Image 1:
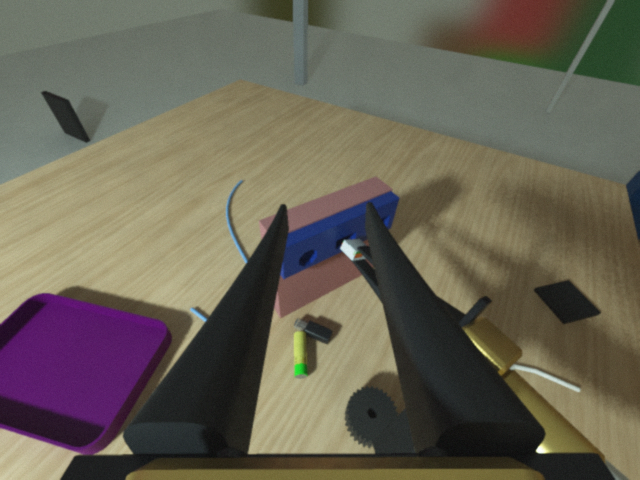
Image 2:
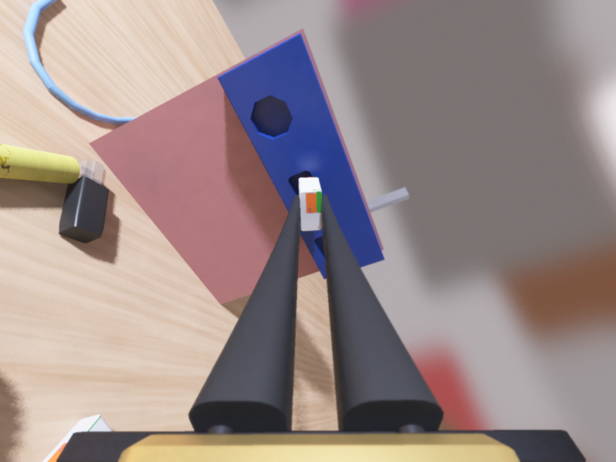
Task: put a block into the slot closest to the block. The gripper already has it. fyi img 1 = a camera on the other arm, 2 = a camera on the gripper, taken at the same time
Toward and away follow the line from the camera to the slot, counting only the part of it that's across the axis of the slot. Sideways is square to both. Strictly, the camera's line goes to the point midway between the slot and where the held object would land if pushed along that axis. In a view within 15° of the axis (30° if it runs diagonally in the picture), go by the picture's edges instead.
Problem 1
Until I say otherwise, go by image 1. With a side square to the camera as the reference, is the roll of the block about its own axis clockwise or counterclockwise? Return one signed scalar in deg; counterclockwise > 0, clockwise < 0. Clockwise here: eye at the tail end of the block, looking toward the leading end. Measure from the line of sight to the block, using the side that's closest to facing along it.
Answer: +33
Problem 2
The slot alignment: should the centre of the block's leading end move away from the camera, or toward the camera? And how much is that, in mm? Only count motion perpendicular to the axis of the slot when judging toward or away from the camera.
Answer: away, 1.3 mm
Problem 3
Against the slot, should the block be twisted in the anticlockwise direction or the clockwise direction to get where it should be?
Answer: anticlockwise
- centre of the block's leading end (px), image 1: (349, 243)
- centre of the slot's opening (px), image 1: (345, 240)
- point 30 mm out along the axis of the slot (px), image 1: (363, 258)
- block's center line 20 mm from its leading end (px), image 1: (361, 255)
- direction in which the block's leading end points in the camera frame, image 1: [-0.55, -0.58, 0.60]
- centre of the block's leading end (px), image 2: (308, 196)
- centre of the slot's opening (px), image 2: (306, 192)
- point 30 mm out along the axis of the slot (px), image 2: (306, 215)
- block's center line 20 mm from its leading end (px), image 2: (311, 211)
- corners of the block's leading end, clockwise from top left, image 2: (298, 177), (318, 177), (318, 213), (299, 214)
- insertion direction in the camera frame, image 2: [0.01, -0.52, 0.85]
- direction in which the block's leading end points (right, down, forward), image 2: [-0.04, -0.50, 0.86]
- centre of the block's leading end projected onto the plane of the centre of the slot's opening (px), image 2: (308, 191)
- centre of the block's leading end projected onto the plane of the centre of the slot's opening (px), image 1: (346, 239)
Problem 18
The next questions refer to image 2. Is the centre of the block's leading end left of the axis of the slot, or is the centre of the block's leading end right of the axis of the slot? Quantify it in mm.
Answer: right, 1.4 mm
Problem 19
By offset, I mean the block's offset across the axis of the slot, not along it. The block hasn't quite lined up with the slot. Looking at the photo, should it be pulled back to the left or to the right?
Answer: It should be pulled back to the left.
